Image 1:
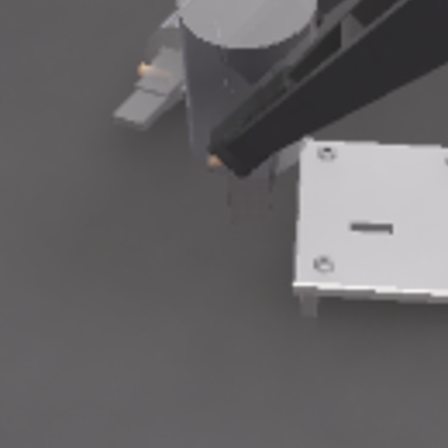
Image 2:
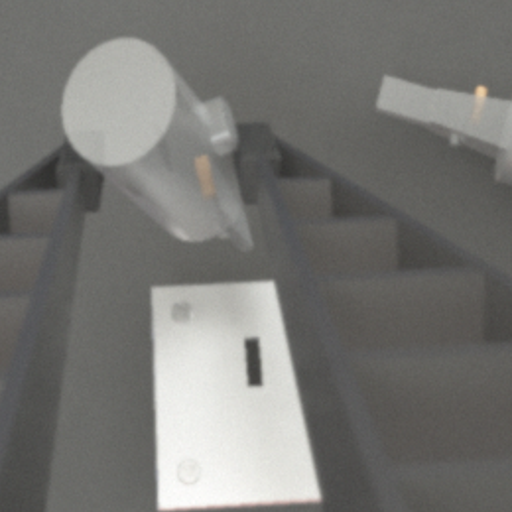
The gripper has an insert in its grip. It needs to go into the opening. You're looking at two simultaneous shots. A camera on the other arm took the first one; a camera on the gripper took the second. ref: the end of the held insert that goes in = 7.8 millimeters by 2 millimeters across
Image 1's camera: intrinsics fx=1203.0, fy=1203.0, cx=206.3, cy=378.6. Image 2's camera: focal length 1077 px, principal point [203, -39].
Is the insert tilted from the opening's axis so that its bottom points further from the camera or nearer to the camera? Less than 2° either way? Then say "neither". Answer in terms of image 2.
further
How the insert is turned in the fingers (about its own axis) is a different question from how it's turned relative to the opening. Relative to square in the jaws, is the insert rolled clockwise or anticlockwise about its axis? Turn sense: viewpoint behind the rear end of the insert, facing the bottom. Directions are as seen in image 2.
anticlockwise
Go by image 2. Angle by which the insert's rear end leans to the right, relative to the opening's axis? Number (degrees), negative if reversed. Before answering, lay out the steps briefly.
Bottom at [244, 232]
50 mm back along its center line: [146, 129]
If it were straight, that would be at [258, 121]
The difference has a component of 109.8 px to the left
At about 6.44 px/mm, that's 109.8 / 6.44 = 17.0 mm
Its rear end leans asin(17.0 / 50) = 20° that way, so its bottom points to the right
Final answer: -20
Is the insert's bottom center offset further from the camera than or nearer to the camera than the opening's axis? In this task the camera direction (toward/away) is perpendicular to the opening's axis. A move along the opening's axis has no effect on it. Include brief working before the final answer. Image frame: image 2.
Image 2: bottom at [244, 232], opening at [253, 361]
Image 1: bottom at [250, 217], opening at [371, 227]
Let g be the gap along the axis, d the offset away from image 2's camera, and s the offset to the right in image 2
s ≈ -5.3 mm
In image 2 it looks 22.4 mm out along the axis: 0.23 g + 0.97 d + 0.05 s = 22.4
In image 1 it looks -0.6 mm out along the axis: 0.79 g + 0.09 d + 0.61 s = -0.6
Solving: g = 0.7 mm, d = 23.2 mm
Final answer: further
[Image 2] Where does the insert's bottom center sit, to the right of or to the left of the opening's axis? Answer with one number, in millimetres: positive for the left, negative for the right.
5.3
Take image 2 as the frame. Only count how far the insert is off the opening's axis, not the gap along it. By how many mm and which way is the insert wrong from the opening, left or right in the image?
5.3 mm left
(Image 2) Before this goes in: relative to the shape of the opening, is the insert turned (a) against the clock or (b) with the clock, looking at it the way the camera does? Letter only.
a
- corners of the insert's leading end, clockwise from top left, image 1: [230, 214], [269, 210], [270, 219], [231, 223]
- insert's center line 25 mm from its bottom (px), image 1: [249, 142]
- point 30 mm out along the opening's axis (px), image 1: [388, 95]
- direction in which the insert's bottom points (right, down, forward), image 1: [0.04, 0.41, 0.91]
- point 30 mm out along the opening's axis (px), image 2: [263, 315]
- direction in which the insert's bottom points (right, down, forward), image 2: [0.34, 0.52, 0.79]
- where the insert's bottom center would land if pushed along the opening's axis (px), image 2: [244, 233]
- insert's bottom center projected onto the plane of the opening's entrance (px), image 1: [250, 220]
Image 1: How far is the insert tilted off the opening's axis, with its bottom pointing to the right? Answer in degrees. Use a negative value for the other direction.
0
